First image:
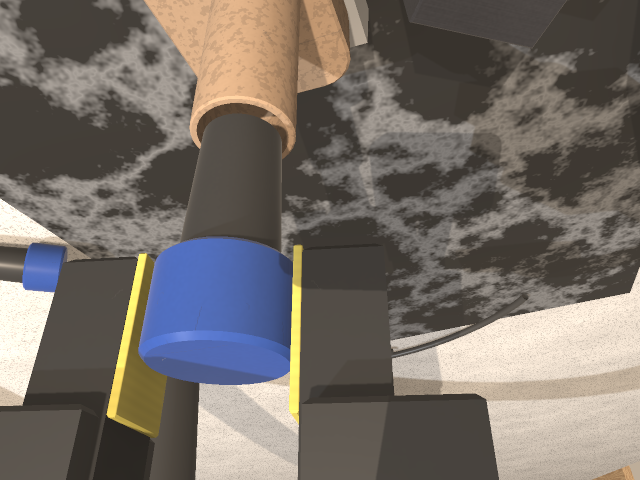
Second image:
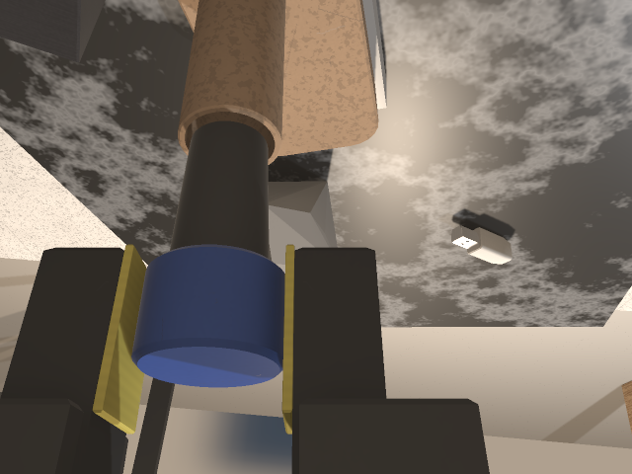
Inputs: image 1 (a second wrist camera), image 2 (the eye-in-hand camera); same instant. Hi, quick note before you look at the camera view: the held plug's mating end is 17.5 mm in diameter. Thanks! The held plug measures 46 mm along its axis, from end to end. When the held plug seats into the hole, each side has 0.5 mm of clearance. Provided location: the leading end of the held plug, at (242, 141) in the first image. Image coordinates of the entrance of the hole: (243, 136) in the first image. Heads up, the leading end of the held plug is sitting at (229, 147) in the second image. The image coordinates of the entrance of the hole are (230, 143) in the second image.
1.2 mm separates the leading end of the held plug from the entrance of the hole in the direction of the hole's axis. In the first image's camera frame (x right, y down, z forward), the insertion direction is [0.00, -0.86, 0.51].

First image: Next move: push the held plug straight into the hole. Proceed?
Yes. It's lined up and straight, so slide it straight in.
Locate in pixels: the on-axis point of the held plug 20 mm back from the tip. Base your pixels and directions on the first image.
(233, 225)
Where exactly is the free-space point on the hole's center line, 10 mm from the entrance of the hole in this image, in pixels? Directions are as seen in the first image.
(239, 175)
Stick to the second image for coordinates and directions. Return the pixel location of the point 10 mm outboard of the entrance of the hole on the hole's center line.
(226, 182)
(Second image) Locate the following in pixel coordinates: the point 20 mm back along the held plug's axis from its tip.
(222, 231)
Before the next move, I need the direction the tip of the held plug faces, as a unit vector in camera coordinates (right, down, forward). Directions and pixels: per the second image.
[0.00, -0.86, 0.51]
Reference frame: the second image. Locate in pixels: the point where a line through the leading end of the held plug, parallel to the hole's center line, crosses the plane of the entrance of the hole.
(230, 142)
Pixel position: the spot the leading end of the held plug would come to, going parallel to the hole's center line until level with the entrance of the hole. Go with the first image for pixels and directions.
(243, 137)
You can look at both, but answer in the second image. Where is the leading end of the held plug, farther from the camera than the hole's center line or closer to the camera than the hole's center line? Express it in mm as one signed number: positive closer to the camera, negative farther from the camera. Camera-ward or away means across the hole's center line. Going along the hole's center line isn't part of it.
0.2
